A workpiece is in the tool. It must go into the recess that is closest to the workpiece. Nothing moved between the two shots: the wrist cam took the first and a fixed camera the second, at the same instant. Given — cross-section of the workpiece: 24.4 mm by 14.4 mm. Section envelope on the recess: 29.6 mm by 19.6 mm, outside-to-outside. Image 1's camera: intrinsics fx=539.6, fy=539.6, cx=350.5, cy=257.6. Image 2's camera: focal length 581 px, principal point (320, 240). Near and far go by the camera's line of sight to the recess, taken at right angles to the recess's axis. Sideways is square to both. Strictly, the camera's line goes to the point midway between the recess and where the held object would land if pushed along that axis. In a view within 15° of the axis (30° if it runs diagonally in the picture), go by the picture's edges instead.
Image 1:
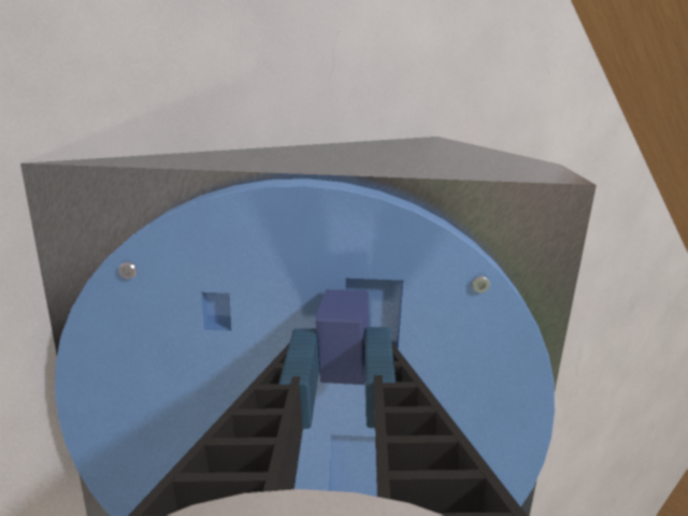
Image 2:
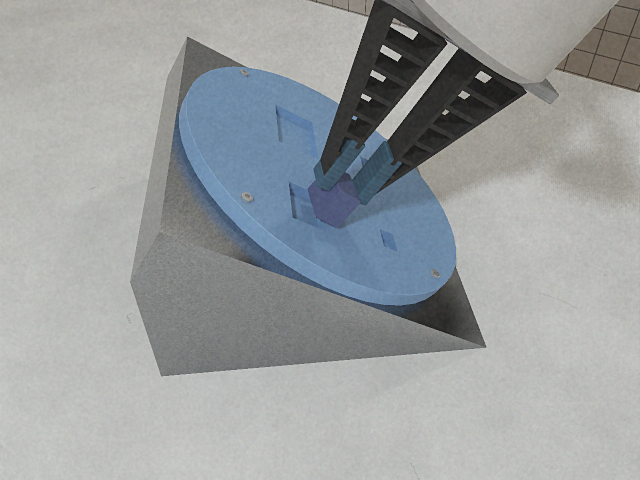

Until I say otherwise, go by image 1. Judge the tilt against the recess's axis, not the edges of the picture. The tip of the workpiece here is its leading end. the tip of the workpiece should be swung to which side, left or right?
left

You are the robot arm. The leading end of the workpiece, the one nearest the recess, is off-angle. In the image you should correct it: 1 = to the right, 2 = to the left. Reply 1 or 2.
2

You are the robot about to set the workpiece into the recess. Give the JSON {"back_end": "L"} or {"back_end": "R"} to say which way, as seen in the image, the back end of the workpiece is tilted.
{"back_end": "L"}

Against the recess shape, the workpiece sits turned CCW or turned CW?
CCW

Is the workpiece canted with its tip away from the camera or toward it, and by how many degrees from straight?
Tip toward the camera, 4°

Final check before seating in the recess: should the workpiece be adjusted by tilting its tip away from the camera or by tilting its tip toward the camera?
It should be adjusted by tilting its tip 4° away from the camera.

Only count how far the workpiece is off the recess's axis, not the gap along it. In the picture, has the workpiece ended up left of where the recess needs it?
Yes

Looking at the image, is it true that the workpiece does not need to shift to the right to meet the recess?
No

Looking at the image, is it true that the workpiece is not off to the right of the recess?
Yes
